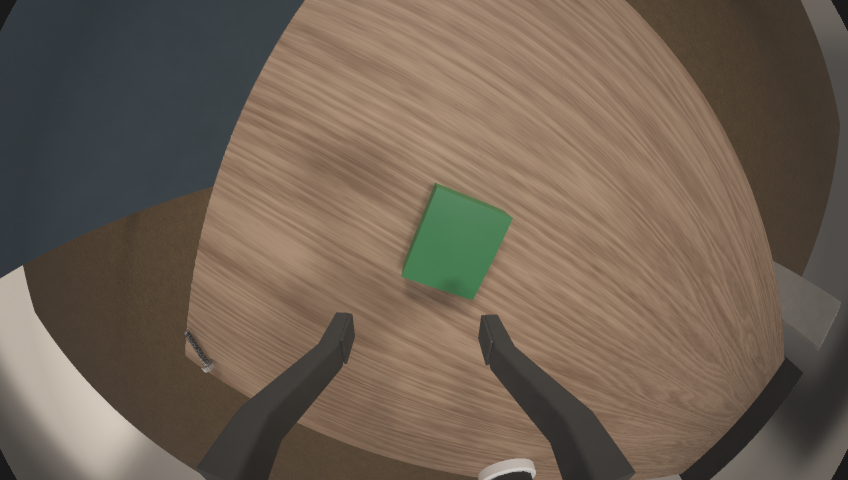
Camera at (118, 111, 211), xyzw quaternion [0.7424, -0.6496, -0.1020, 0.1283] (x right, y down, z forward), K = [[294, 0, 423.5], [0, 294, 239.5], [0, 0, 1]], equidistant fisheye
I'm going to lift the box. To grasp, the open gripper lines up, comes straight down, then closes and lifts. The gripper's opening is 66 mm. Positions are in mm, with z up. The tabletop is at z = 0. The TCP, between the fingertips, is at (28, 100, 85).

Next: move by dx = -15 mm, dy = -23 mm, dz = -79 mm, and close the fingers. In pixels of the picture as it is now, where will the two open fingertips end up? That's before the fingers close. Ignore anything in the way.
(402, 285) and (485, 285)

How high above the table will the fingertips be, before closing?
6 mm

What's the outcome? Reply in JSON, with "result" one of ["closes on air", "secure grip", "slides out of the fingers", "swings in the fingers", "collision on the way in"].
{"result": "slides out of the fingers"}

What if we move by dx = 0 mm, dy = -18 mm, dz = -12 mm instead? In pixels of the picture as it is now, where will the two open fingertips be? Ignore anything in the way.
(390, 317) and (505, 316)

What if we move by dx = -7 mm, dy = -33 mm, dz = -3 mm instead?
(414, 340) and (530, 337)

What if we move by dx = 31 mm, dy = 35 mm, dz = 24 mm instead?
(268, 285) and (422, 291)

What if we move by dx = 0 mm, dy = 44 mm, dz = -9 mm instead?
(283, 303) and (397, 309)

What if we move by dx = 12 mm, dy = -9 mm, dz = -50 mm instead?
(382, 267) and (482, 268)

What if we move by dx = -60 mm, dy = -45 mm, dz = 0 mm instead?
(422, 405) and (520, 400)

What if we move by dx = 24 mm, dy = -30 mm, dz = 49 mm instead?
(415, 362) and (587, 351)

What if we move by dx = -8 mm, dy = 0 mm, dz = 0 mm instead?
(353, 336) and (476, 338)
